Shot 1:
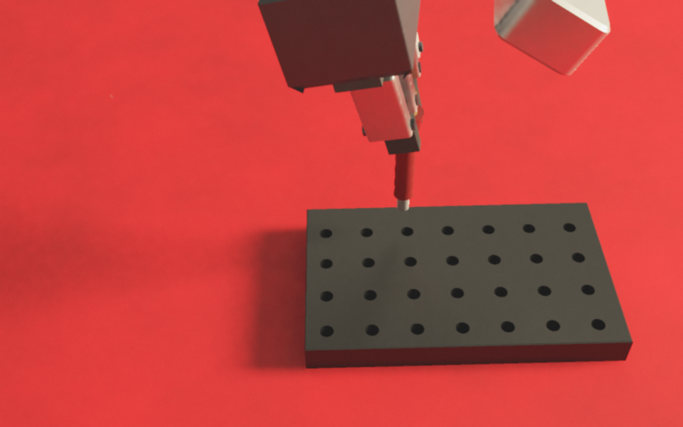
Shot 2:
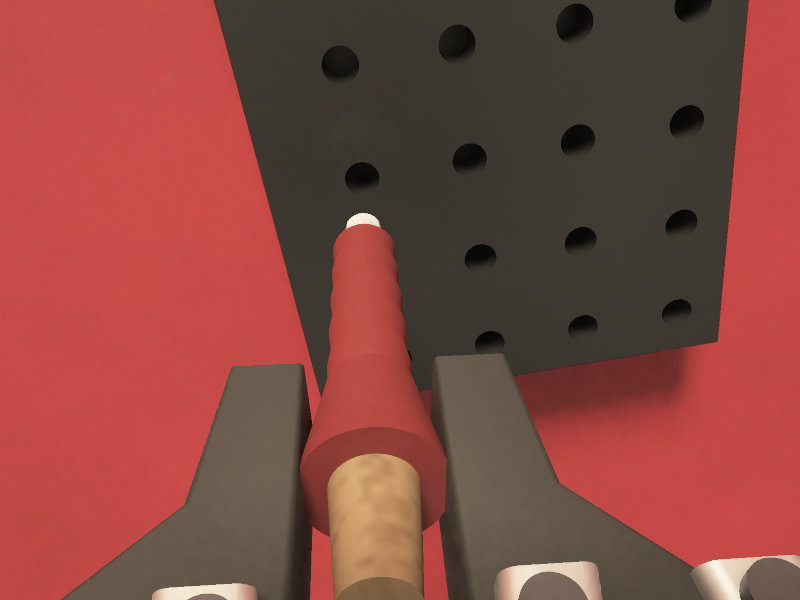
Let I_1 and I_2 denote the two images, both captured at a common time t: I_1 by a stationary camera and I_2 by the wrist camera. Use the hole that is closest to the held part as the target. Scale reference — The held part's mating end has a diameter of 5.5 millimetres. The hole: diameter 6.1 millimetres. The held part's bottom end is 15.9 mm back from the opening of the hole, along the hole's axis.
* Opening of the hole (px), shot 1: [407, 231]
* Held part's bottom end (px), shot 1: [402, 207]
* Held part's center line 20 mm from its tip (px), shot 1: [404, 175]
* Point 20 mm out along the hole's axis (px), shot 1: [409, 201]
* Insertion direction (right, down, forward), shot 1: [0.02, 0.70, 0.71]
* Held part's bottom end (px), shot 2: [363, 228]
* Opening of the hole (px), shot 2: [362, 178]
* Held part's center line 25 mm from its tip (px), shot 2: [366, 307]
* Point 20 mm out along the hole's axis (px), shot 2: [364, 222]
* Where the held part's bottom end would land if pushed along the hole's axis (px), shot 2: [361, 193]
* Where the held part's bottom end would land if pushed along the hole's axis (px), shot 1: [401, 230]
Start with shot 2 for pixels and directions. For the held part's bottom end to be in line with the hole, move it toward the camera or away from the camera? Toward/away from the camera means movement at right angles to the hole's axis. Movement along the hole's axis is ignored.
Toward
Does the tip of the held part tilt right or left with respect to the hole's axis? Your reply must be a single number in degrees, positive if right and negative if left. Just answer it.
0
